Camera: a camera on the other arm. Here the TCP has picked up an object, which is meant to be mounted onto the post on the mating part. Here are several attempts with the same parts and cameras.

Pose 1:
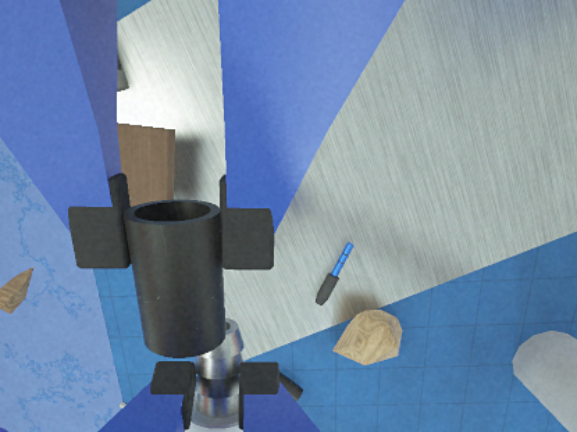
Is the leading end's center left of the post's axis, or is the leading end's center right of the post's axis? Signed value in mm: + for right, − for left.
-7.6

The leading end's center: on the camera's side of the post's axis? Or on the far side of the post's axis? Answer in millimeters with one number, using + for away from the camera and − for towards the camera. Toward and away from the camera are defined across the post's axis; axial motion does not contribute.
-14.2

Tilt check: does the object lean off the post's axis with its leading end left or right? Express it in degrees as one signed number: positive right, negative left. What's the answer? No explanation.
1

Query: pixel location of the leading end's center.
[185, 336]

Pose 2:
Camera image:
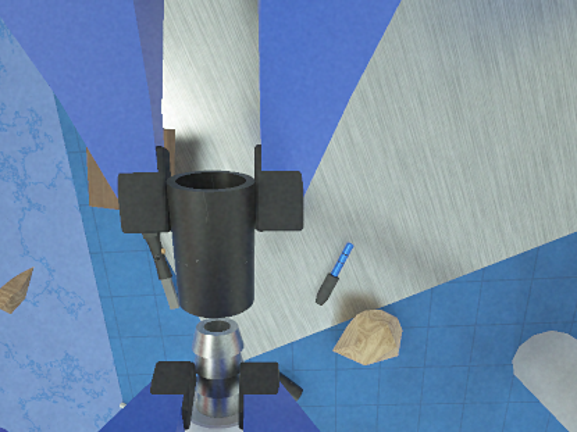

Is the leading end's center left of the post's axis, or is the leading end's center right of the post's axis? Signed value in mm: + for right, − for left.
0.1

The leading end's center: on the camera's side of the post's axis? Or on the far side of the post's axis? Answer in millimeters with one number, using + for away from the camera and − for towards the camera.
-4.7

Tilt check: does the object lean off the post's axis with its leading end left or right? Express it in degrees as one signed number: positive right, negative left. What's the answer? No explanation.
0

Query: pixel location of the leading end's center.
[216, 299]

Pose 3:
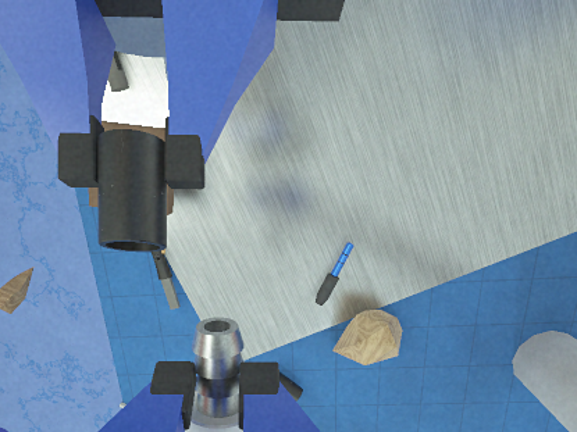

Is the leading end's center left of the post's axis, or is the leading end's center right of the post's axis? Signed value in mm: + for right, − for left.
-20.1

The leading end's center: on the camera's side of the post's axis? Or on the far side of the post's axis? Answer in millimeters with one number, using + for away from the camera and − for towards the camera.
19.6

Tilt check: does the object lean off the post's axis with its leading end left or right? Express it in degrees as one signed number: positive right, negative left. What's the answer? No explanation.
-5

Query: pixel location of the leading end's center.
[133, 246]

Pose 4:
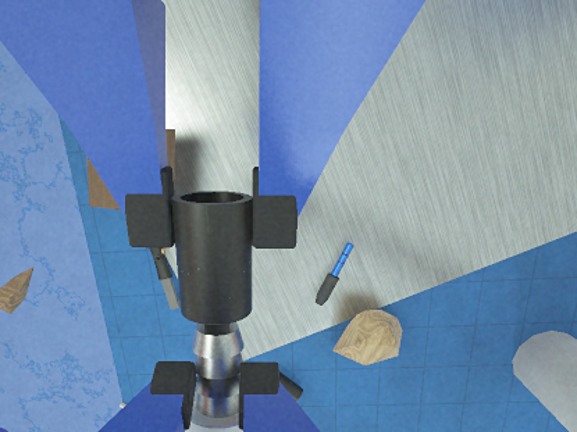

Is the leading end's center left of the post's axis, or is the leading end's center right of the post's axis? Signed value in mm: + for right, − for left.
0.0

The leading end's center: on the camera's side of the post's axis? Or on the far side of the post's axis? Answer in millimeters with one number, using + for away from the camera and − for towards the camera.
0.0

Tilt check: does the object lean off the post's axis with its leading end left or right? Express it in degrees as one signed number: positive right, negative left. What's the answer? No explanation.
0

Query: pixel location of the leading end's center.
[216, 310]

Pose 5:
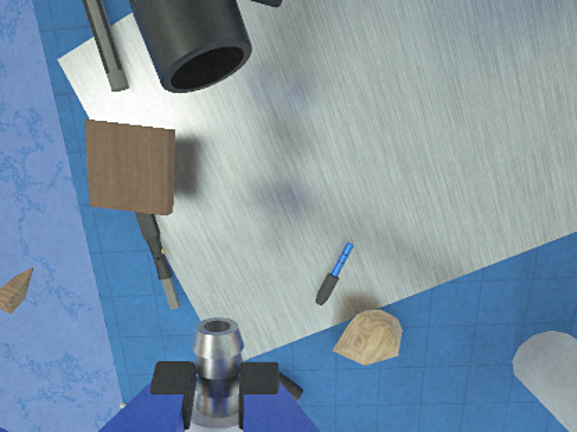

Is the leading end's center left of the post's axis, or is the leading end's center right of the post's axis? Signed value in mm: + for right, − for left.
0.0

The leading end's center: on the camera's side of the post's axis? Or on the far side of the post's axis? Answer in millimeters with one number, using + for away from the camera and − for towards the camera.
-7.4

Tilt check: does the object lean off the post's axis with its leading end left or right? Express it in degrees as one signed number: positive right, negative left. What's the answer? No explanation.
20

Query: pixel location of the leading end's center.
[207, 69]

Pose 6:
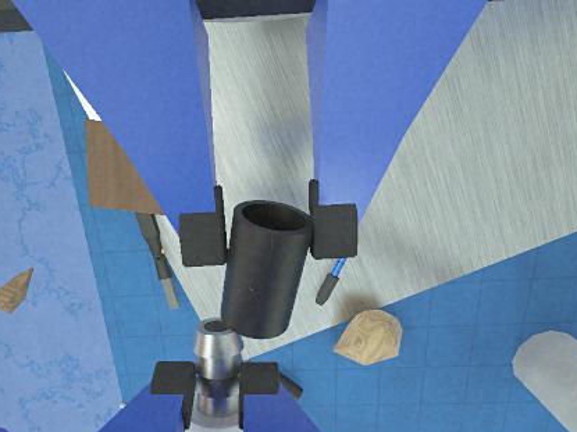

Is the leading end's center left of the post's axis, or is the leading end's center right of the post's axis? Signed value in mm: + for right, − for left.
9.7

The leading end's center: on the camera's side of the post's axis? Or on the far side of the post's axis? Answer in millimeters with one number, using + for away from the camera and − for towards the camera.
0.0

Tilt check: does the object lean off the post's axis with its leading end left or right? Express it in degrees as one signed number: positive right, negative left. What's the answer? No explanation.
-8

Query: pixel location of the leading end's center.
[254, 317]

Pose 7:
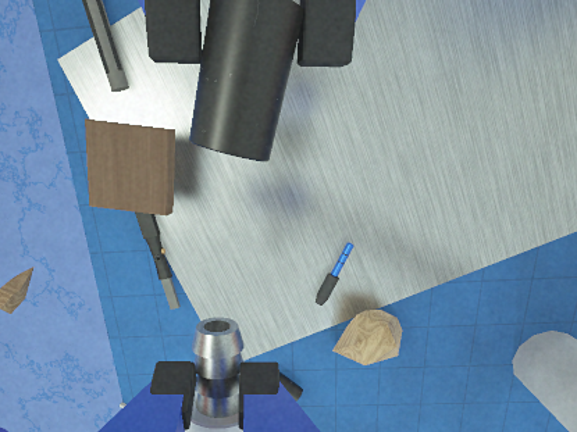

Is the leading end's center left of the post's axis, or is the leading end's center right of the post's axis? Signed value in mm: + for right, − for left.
4.1

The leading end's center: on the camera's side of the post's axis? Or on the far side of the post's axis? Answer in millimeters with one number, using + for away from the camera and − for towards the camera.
2.6

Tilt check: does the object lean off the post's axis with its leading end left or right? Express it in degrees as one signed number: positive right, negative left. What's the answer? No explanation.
-13

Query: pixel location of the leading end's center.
[229, 151]

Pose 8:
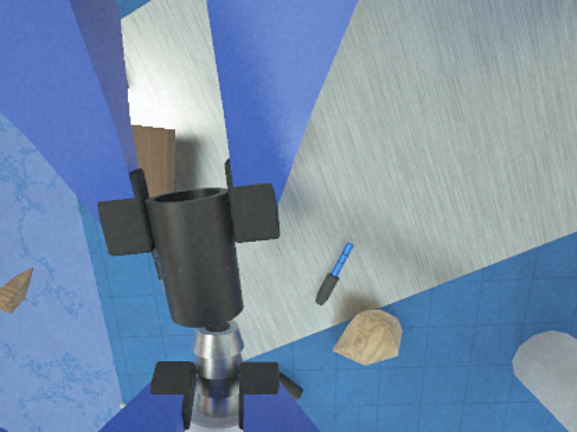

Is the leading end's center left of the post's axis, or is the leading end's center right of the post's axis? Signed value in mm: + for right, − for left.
-2.3

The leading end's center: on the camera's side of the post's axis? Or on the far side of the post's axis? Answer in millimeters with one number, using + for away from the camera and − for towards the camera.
-3.3

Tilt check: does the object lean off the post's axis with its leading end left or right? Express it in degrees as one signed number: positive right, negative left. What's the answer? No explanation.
7

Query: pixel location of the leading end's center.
[207, 311]
